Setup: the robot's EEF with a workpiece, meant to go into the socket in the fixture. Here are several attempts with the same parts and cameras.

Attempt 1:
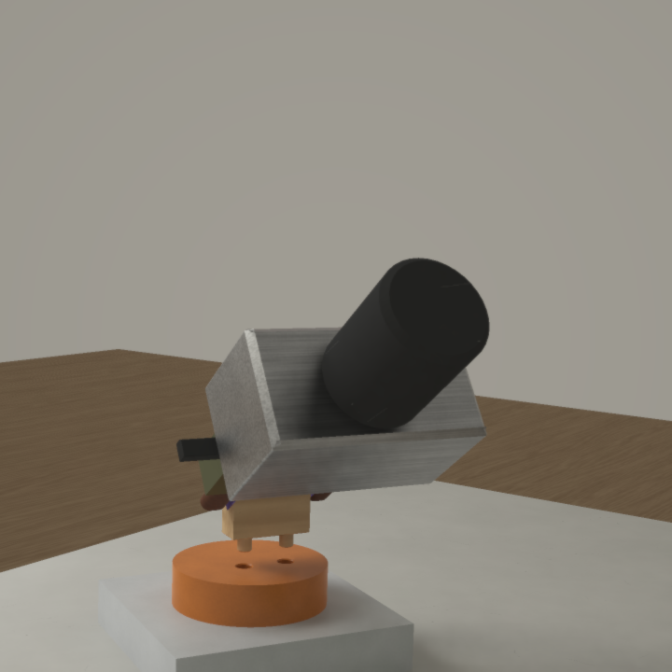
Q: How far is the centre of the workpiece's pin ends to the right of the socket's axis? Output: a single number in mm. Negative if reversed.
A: 0.0
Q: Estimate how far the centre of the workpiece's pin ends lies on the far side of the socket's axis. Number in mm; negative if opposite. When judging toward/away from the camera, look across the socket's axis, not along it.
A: 0.0
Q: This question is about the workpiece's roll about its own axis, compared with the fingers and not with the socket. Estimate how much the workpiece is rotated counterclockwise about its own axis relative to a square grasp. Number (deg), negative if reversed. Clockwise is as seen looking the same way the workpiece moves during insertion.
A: 0
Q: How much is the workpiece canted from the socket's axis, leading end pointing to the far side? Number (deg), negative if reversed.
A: 0
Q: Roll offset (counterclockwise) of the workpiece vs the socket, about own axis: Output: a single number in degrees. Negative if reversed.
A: 0

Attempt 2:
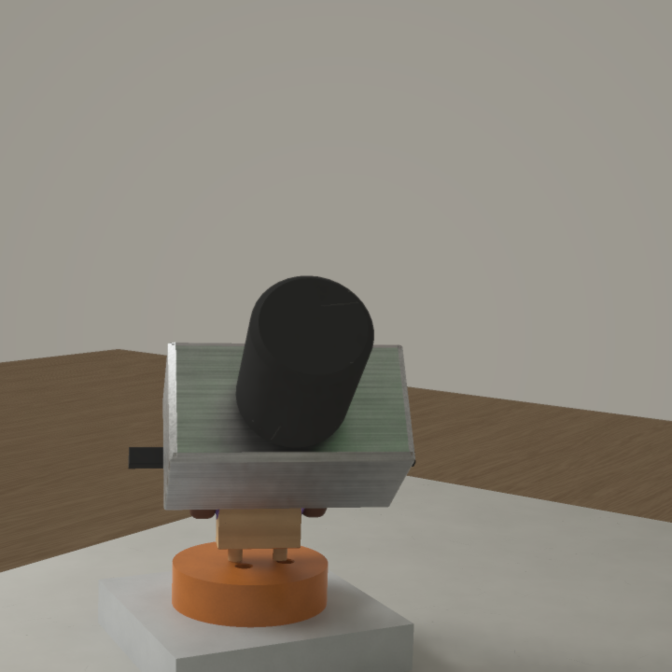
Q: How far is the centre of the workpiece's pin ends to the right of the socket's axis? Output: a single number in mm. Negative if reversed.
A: -3.9
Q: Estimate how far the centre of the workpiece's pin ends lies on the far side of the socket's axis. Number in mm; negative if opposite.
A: 5.1
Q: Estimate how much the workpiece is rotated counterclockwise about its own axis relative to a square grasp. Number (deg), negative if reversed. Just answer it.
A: 0
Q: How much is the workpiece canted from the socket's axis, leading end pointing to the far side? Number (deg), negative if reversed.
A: 0
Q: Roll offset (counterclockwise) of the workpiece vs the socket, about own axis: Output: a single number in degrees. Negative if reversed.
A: -17

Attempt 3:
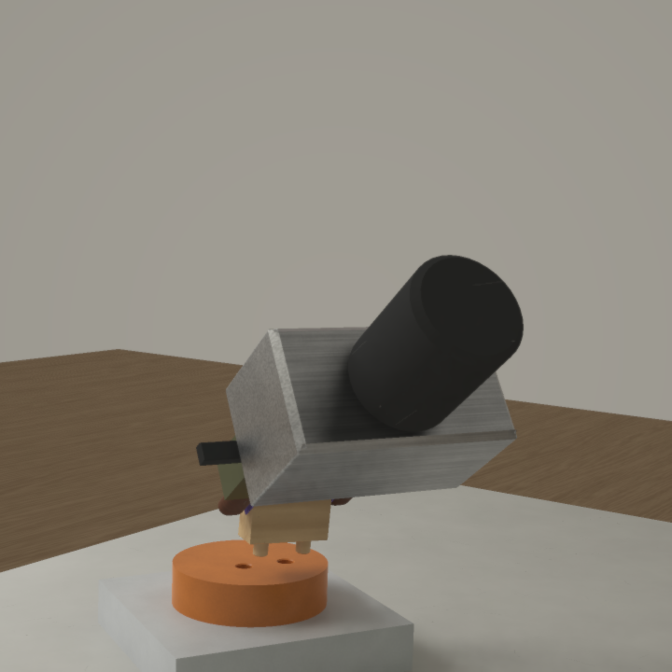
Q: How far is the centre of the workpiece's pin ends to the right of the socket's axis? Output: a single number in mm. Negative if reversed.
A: 8.1
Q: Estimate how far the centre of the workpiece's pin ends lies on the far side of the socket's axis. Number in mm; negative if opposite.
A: -16.5
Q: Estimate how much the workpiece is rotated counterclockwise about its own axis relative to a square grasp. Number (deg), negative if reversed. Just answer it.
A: 0
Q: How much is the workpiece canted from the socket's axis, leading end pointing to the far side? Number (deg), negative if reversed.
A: 2
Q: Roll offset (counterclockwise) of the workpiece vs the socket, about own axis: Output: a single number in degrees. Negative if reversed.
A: 0

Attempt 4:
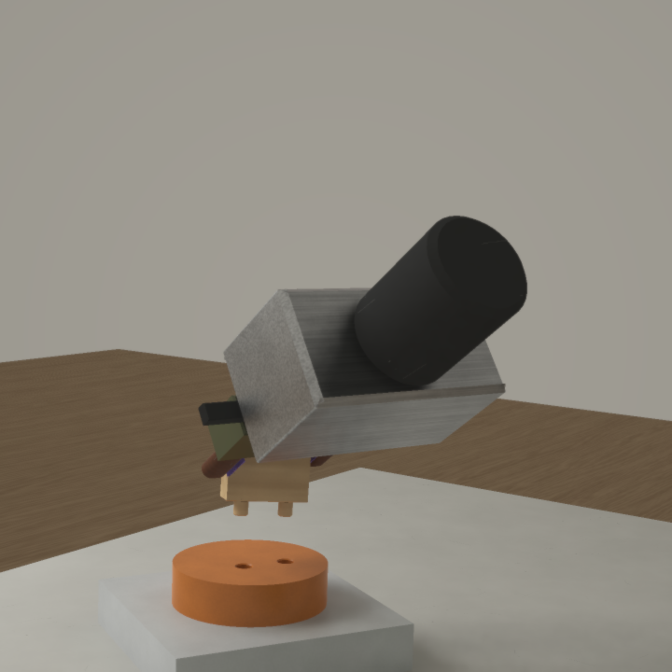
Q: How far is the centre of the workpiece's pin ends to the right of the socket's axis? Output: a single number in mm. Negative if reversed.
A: -1.8
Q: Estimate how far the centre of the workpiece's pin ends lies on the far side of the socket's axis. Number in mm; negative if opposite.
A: -1.2
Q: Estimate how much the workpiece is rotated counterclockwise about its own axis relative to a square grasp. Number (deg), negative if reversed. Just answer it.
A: -18
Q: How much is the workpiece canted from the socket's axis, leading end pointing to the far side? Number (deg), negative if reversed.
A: -6
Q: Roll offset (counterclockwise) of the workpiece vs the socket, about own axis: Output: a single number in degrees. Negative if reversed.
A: -10

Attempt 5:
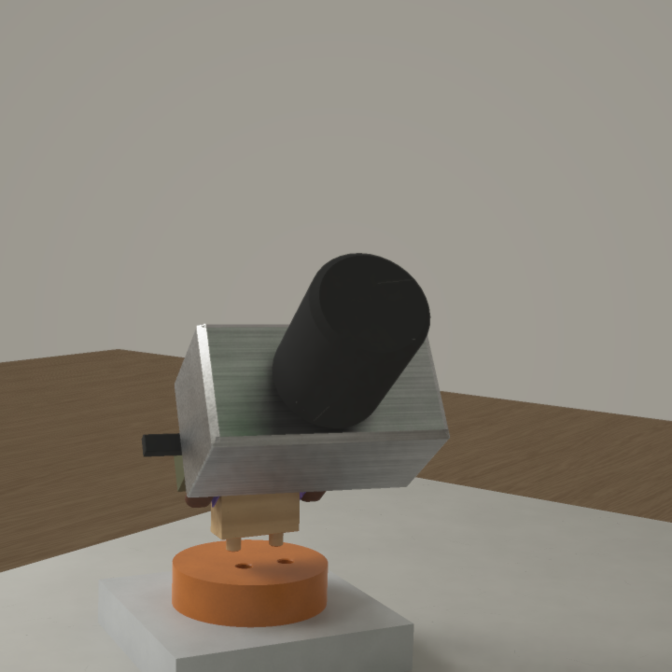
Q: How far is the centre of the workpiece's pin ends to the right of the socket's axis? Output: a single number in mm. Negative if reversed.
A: -5.3
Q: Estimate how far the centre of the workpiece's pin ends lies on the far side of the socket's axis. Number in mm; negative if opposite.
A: -4.9
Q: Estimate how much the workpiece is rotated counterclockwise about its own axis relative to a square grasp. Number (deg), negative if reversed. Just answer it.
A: 7
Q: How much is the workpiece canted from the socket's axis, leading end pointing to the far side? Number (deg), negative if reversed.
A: 0
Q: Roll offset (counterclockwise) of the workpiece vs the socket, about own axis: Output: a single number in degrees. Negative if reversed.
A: -1
